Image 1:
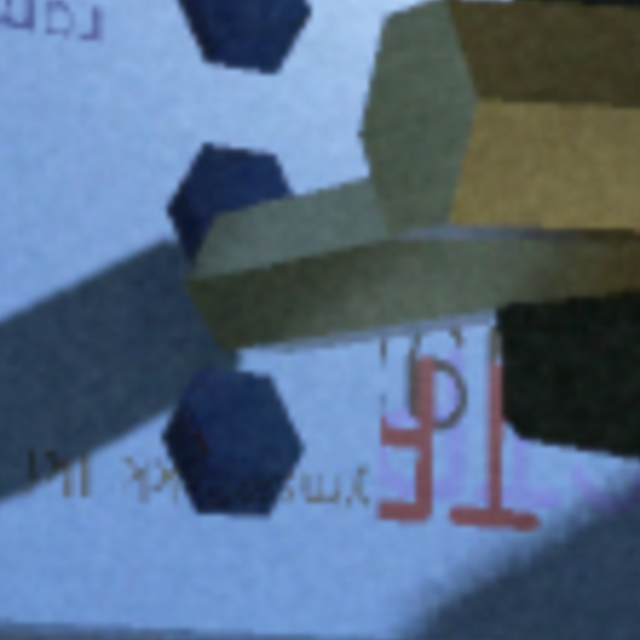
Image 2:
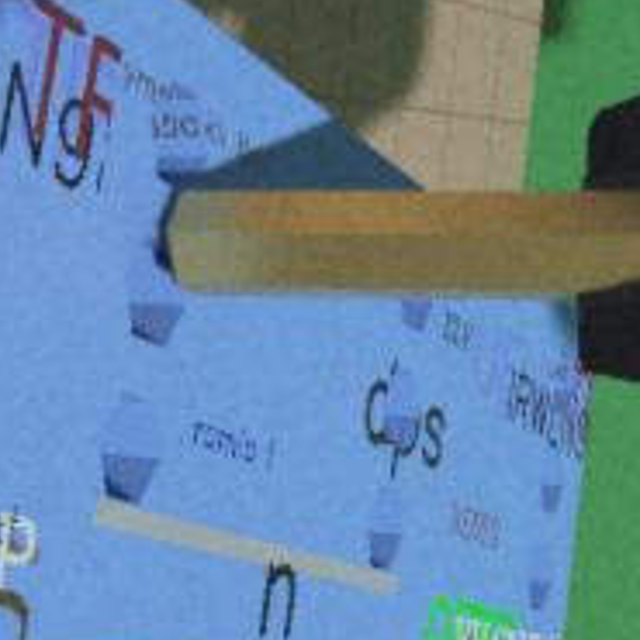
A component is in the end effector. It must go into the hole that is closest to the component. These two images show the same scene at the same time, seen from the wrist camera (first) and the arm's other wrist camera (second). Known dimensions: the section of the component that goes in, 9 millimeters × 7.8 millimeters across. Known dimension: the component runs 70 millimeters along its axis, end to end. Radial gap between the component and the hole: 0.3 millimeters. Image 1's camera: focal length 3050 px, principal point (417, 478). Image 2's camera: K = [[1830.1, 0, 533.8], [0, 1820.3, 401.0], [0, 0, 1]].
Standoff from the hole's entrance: 0.0019 m
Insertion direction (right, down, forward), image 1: [-0.57, 0.08, 0.82]
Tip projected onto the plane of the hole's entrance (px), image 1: (234, 289)
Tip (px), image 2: (184, 243)
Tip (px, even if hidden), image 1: (251, 285)
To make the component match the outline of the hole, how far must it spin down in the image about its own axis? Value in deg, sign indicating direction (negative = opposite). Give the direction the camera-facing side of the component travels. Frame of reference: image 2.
-4
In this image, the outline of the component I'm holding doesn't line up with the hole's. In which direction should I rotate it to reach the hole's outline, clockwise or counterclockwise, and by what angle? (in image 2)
Clockwise, 4°.
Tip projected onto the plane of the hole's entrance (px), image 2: (164, 243)
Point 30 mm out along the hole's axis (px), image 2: (502, 306)
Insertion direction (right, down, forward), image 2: [-0.94, -0.06, 0.34]
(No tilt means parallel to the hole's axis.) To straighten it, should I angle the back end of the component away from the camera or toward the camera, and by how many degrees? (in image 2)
Toward the camera, 8 degrees
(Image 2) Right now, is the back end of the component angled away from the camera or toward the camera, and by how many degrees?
Away from the camera, 8 degrees
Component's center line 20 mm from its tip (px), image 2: (423, 245)
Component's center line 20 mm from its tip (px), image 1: (412, 253)
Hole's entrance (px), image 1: (238, 219)
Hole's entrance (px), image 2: (156, 291)
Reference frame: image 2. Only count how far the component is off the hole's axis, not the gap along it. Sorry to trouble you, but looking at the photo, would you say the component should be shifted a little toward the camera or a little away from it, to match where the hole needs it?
toward
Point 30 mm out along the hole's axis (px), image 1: (557, 131)
